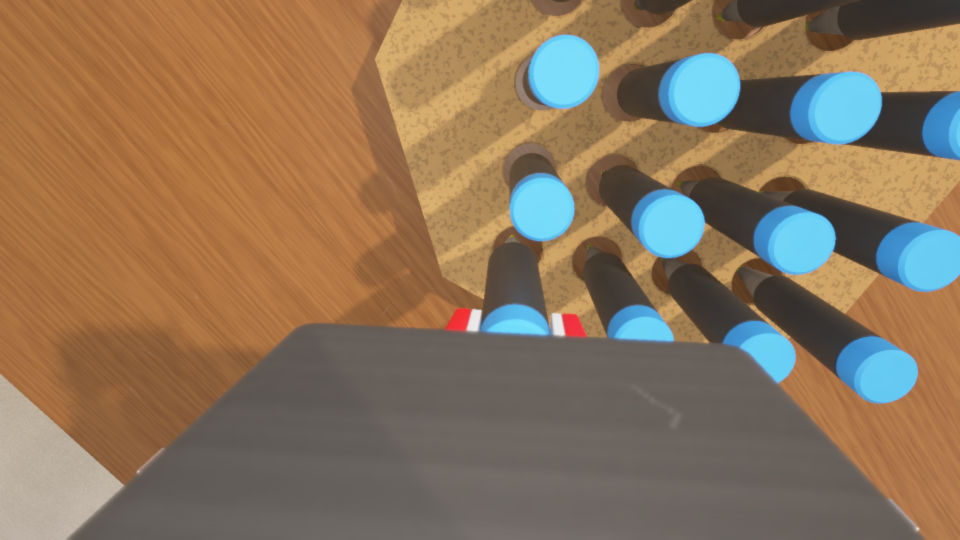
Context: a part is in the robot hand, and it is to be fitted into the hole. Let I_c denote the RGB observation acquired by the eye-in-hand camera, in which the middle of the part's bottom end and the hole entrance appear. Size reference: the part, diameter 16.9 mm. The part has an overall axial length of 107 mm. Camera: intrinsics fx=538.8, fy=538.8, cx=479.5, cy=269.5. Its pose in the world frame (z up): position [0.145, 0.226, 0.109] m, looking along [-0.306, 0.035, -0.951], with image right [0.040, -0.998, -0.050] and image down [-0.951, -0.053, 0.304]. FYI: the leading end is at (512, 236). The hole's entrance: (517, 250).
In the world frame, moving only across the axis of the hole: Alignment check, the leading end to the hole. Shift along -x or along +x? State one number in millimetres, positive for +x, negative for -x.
-7.9
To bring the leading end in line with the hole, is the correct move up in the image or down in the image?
down
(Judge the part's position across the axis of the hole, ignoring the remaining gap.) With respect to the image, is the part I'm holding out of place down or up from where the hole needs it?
up
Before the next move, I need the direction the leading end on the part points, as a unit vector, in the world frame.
[0.00, 0.00, -1.00]
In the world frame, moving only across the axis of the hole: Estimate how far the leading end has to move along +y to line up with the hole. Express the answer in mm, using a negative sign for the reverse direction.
-3.0
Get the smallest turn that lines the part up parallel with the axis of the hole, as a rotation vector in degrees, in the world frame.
[0, 0, 0]
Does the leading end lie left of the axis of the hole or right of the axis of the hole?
left
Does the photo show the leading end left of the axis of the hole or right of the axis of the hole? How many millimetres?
left, 2.7 mm
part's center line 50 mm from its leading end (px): (513, 274)
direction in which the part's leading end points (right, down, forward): [0.05, -0.30, 0.95]
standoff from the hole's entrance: 7.3 mm
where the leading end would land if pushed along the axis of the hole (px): (511, 232)
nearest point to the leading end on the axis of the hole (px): (518, 255)
